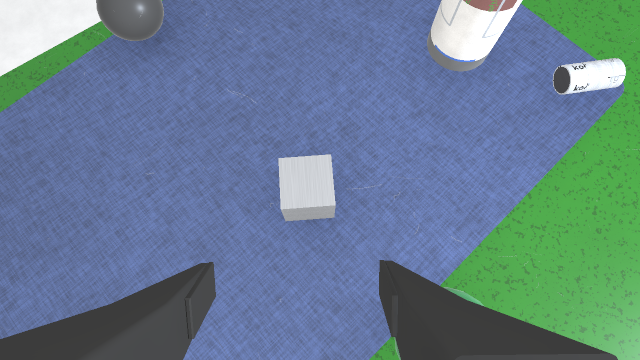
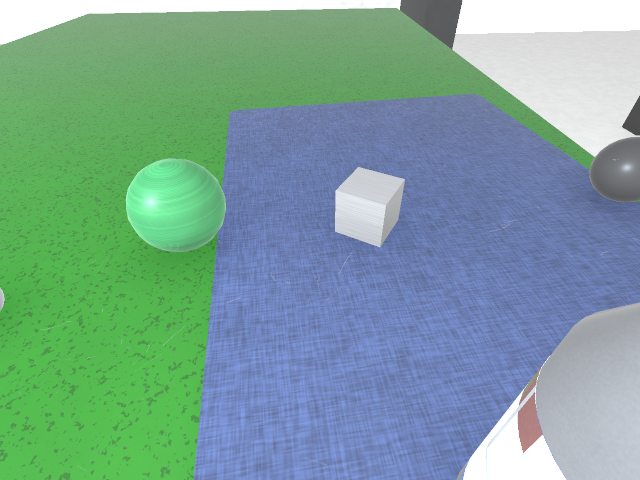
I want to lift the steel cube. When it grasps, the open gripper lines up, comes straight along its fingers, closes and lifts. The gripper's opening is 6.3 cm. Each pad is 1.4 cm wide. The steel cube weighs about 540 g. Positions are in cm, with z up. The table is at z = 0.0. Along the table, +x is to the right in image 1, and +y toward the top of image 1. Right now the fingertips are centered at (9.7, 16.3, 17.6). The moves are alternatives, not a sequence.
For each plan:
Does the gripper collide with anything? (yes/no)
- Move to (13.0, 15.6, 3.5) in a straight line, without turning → yes
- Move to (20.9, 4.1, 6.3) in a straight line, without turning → no
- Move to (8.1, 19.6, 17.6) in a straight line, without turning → no
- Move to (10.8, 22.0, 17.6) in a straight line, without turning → no
